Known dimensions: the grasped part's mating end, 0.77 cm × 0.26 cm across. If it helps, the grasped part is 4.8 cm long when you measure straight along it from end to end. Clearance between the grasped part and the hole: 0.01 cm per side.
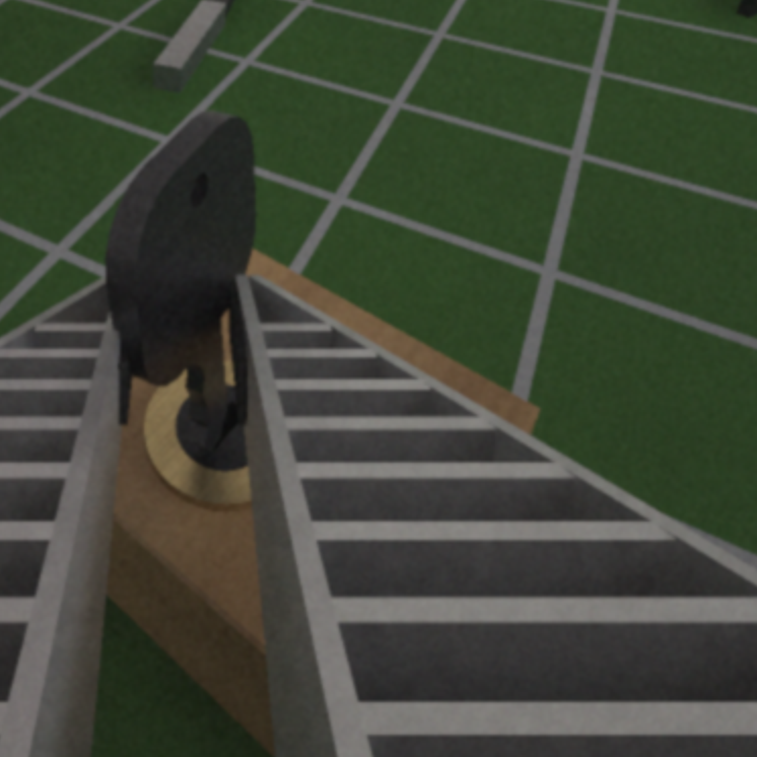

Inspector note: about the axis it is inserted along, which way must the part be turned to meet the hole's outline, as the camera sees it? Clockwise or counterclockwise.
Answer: clockwise
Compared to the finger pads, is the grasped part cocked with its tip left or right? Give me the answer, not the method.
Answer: Right
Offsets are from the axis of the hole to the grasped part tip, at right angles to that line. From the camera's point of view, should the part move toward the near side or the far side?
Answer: Toward the far side.
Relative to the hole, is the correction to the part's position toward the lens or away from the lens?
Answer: Away from the lens
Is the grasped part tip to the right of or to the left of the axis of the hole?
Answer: Left
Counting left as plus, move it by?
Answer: -2 mm
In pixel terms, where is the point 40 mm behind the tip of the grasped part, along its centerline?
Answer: (187, 207)
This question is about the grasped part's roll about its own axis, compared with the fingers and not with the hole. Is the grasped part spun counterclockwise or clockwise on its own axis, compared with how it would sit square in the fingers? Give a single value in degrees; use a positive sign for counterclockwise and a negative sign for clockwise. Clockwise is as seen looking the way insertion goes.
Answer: -30
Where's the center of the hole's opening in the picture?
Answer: (223, 425)
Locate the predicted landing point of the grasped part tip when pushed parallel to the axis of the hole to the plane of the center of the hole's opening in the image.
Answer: (207, 448)
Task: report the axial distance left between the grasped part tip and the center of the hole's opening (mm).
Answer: 2 mm
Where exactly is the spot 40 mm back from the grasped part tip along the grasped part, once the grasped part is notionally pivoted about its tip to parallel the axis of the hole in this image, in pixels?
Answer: (212, 219)
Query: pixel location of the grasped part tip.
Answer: (207, 440)
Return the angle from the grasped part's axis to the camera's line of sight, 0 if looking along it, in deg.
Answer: 37°
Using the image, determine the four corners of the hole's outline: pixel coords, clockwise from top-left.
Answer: (231, 401), (247, 412), (213, 451), (197, 439)
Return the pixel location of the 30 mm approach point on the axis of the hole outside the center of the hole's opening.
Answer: (229, 272)
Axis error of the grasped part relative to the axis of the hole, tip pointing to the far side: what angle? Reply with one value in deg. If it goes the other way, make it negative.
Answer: -3
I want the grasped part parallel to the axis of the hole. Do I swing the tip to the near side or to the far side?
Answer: Far side
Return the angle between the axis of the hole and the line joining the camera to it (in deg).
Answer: 35°
